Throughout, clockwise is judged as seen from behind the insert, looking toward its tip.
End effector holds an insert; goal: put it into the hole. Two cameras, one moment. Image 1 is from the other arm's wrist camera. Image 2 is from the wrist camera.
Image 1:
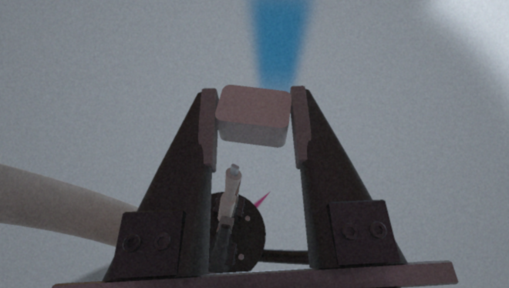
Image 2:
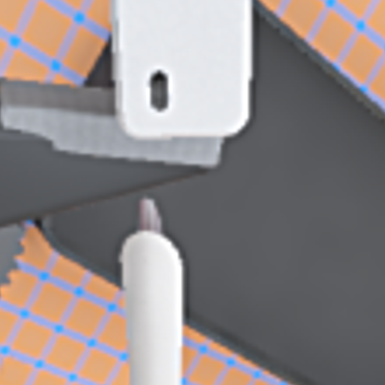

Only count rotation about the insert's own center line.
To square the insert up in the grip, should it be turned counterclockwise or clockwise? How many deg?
18.1° clockwise
